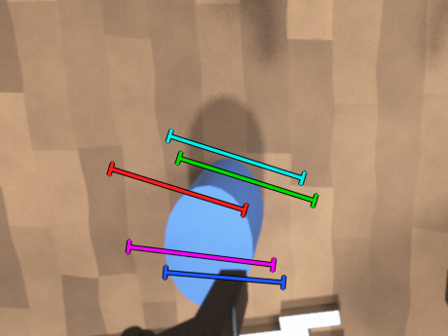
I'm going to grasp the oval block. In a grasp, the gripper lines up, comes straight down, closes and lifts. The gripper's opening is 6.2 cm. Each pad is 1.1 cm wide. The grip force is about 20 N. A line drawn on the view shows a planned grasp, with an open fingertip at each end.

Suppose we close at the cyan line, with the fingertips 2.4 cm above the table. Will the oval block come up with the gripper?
No.
